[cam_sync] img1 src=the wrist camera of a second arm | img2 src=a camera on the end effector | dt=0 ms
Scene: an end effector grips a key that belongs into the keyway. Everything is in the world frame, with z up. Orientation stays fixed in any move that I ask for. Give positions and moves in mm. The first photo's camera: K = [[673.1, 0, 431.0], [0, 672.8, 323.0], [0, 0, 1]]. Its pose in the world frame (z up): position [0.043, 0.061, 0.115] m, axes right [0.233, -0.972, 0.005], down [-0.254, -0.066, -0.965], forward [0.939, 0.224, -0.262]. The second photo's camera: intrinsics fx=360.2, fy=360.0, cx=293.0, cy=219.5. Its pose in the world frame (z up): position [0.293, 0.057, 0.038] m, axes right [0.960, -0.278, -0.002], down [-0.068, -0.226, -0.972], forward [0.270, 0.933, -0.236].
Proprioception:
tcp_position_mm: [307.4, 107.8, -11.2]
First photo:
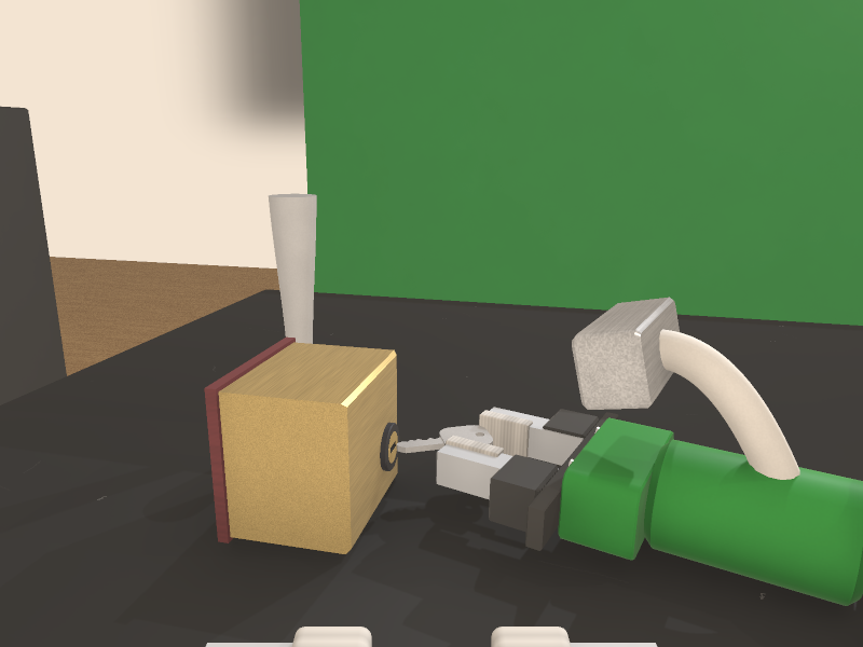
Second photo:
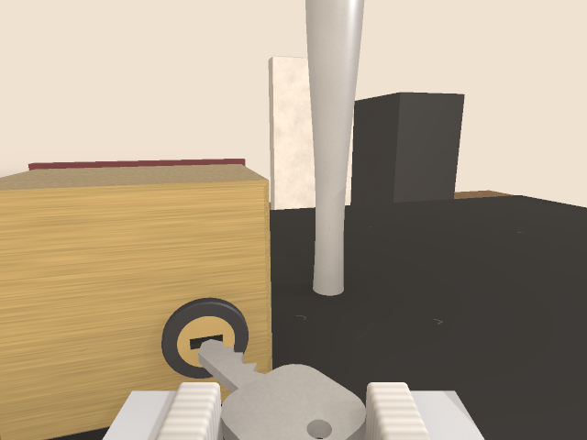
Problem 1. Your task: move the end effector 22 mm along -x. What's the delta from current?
[-22.0, 0.0, 0.0]
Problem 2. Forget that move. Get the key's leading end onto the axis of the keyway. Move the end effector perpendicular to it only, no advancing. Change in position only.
[0.0, 0.0, -0.1]
